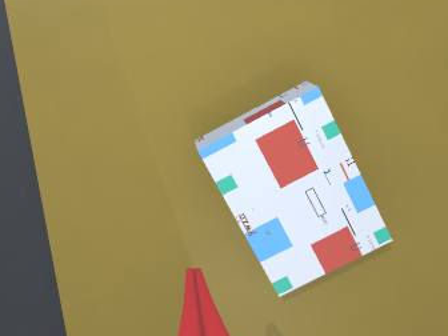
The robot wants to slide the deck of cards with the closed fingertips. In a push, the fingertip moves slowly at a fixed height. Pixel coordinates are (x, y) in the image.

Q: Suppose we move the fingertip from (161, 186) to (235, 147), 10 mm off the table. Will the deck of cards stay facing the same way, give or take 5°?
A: No.
